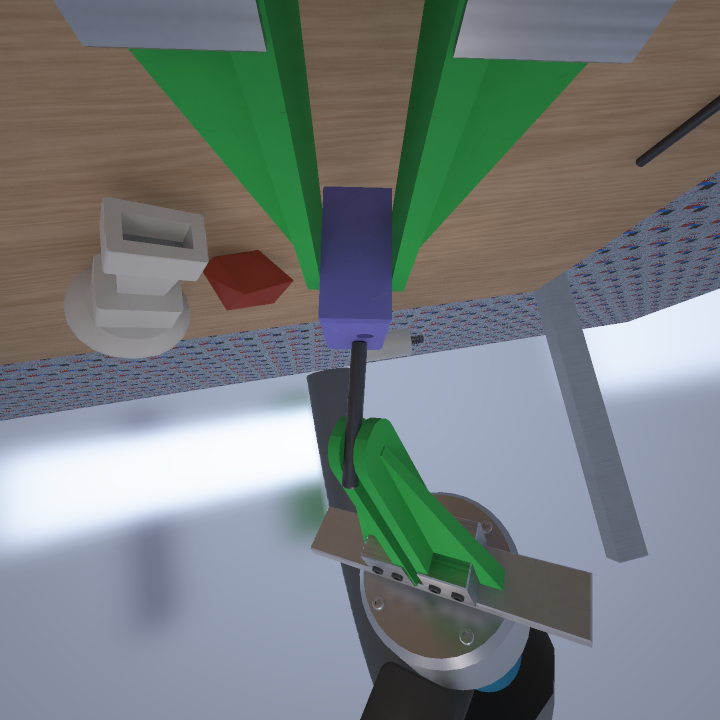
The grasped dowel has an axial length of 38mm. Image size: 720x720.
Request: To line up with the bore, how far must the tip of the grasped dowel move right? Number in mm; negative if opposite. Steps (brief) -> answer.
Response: Tip at (359, 341), bore at (364, 336)
Gap along the axis ≈ 0.7 mm
Pushed straight in, it lands at (359, 338)
Its miss has a component of 4.9 px left
Scale that way ≈ 3.83 px/mm
Offset = 4.9 / 3.83 = 1.3 mm
Answer: +1.3

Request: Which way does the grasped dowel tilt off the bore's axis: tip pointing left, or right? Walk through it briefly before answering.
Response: Tip at (359, 341)
30 mm back along its center line: (351, 456)
If it were straight, that would be at (357, 458)
The difference has a component of 6.2 px left
At about 3.95 px/mm, that's 6.2 / 3.95 = 1.6 mm
Its rear end leans asin(1.6 / 30) = 3° that way, so its tip points right
Answer: right

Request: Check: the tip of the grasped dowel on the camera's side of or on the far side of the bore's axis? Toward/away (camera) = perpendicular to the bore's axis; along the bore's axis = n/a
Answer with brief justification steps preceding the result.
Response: Tip at (359, 341), bore at (364, 336)
Gap along the axis ≈ 0.7 mm
Pushed straight in, it lands at (359, 338)
Its miss has a component of 2.8 px away from the camera
Scale that way ≈ 0.93 px/mm
Offset = 2.8 / 0.93 = 3.0 mm
Answer: far side

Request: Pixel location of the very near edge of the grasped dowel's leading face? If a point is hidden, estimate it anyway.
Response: (359, 340)

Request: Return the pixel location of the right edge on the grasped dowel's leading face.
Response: (365, 341)

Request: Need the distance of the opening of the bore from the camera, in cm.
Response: 9.7 cm

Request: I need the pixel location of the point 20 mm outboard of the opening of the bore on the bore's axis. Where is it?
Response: (363, 414)

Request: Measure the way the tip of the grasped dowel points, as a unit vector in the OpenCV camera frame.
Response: [0.07, -0.99, 0.10]

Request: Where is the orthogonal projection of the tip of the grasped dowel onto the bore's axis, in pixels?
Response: (364, 338)
